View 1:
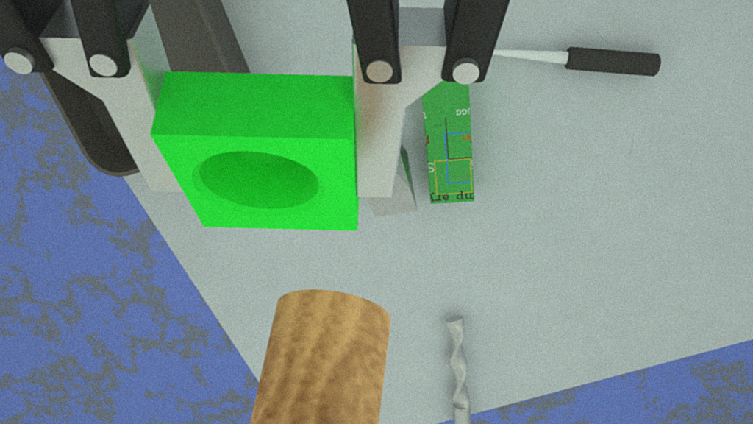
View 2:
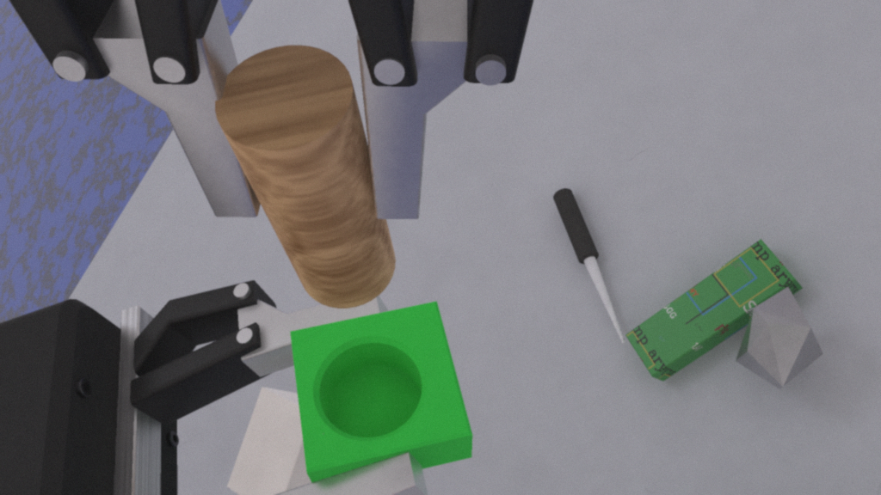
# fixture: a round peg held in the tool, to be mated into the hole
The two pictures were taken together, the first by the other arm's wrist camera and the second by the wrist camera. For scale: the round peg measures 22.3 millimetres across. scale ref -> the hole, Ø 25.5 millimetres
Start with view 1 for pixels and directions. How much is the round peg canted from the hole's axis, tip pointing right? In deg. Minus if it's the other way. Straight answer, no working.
6
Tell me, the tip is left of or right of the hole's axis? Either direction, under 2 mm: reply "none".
Right
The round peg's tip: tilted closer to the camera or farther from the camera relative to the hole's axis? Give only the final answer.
Farther
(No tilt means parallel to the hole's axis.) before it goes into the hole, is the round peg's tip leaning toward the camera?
no
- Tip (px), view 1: (333, 313)
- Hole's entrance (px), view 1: (259, 187)
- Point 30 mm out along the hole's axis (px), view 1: (240, 323)
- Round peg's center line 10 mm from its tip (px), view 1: (325, 364)
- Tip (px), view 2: (347, 264)
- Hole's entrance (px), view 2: (370, 385)
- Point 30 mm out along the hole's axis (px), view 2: (355, 324)
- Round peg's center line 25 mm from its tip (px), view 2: (324, 204)
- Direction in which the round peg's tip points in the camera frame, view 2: [0.07, 0.50, 0.86]
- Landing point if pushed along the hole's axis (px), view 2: (360, 324)
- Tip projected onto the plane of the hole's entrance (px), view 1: (341, 190)
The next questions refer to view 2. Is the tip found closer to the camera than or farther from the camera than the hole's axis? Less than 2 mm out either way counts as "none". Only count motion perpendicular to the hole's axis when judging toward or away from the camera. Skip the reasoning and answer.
Farther
